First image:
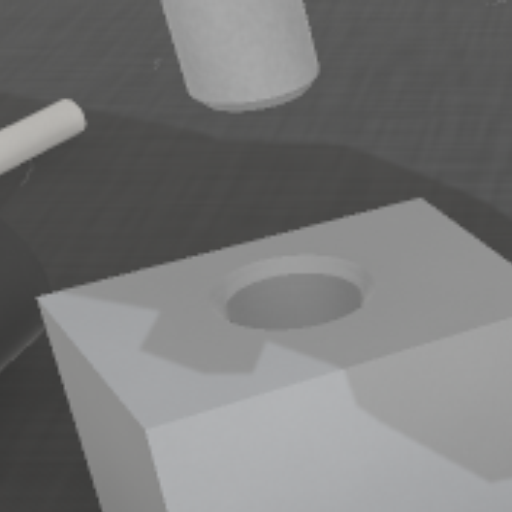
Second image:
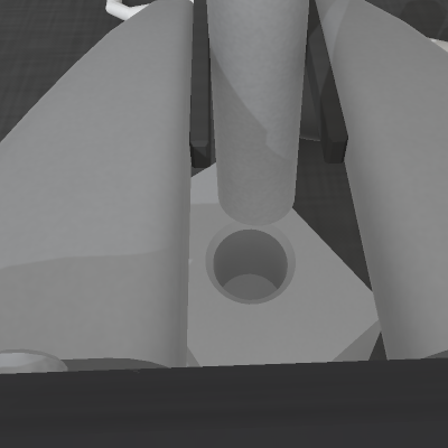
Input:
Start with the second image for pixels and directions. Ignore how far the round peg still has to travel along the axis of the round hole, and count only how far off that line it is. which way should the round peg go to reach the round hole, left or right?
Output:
left
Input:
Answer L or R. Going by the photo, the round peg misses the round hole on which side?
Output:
R
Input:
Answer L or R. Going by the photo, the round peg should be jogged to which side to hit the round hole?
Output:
L
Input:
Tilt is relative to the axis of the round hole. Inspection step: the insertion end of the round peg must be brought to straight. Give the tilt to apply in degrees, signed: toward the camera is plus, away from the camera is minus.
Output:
-4.8°
